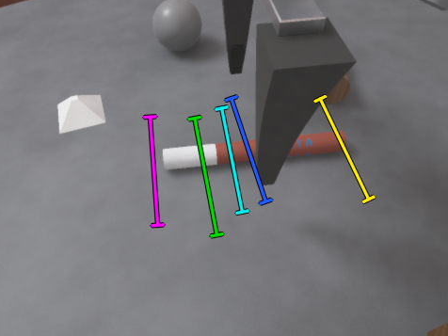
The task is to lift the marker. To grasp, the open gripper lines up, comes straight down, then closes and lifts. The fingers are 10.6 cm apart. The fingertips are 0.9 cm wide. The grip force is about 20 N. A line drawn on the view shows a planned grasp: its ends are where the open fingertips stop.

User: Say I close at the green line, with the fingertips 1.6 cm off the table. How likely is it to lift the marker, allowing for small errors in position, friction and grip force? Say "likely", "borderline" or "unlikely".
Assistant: unlikely
